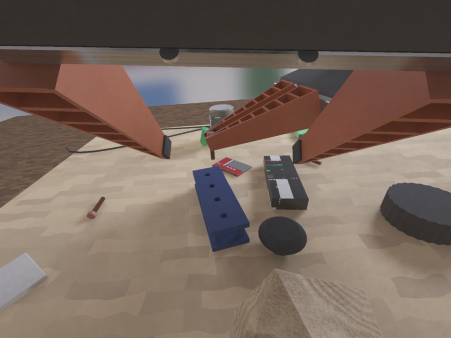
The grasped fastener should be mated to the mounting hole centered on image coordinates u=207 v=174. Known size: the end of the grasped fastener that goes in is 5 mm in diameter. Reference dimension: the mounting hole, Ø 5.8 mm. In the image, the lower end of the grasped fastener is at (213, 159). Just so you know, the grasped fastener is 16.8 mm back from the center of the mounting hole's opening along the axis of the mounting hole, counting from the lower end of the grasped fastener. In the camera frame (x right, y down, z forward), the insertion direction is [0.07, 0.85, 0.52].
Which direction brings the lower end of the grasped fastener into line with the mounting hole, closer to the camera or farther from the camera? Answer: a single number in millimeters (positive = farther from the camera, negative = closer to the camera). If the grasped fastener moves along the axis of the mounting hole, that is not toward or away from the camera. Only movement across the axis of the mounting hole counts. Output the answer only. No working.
-4.1

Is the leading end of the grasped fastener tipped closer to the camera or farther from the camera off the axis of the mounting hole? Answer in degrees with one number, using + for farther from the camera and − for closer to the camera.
0

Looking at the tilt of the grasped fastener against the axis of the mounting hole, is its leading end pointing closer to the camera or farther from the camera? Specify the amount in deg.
0°

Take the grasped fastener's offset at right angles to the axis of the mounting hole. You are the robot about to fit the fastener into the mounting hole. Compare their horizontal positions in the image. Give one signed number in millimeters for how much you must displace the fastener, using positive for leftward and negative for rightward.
+8.2 mm

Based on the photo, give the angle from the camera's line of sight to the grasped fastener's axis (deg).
63°

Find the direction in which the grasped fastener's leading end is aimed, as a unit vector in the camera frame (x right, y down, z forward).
[0.07, 0.85, 0.52]

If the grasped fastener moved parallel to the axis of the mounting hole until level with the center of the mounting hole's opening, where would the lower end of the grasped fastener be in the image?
(214, 171)

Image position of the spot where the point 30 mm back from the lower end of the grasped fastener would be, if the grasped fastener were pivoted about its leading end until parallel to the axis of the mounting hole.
(210, 133)

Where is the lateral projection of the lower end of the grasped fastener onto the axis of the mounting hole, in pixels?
(205, 161)
